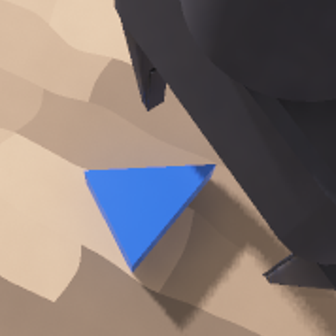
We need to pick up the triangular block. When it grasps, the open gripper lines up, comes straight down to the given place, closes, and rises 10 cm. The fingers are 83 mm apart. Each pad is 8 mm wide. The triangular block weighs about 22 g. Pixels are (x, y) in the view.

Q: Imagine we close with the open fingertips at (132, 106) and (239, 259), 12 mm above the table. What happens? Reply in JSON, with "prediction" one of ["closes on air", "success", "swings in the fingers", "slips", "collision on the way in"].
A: {"prediction": "success"}
